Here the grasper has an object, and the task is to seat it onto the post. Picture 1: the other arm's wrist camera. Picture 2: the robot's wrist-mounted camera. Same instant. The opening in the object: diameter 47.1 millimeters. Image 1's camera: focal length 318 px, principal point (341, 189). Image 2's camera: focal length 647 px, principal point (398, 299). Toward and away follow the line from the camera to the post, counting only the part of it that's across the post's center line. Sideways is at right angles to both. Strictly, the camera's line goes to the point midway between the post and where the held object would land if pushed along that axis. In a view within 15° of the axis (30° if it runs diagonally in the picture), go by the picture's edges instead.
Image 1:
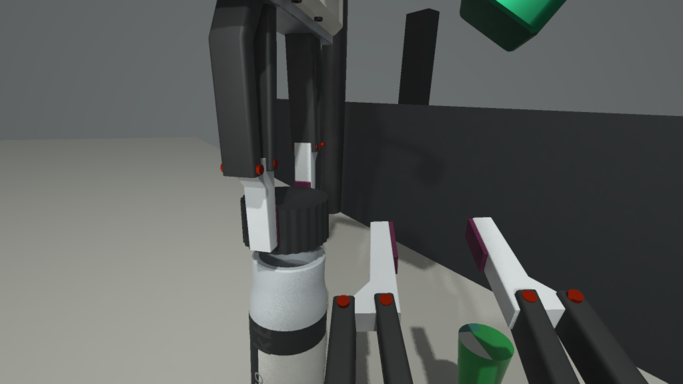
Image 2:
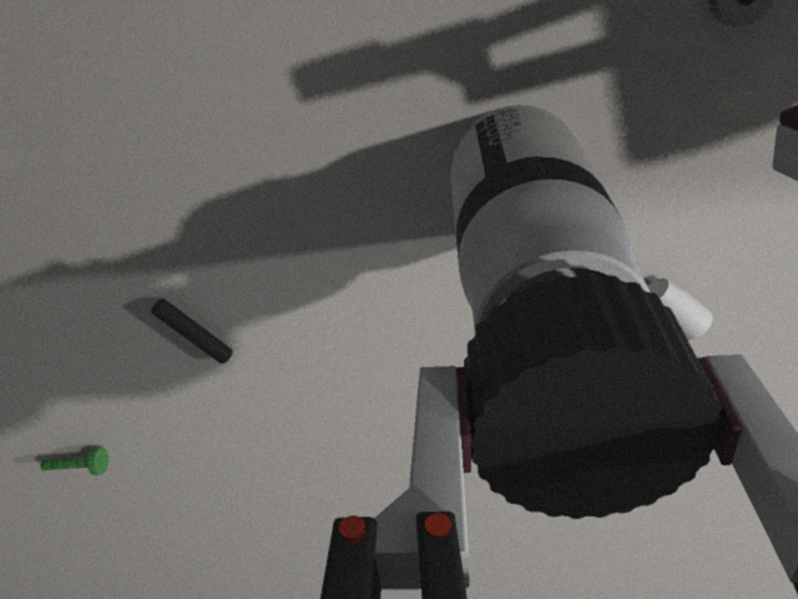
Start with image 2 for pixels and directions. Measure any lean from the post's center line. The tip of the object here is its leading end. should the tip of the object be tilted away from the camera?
yes

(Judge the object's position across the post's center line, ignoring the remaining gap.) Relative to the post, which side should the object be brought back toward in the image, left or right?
Right

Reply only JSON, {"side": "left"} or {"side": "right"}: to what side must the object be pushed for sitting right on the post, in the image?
{"side": "right"}

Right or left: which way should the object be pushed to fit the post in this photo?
It should be pushed to the right.

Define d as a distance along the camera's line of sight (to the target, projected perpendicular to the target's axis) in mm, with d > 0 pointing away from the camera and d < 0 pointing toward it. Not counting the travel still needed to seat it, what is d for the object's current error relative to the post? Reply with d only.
1.6

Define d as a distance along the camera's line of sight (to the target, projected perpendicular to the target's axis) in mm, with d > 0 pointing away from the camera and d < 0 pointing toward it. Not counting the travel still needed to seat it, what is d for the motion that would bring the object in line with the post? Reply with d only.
-1.6

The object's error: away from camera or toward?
Away from the camera.
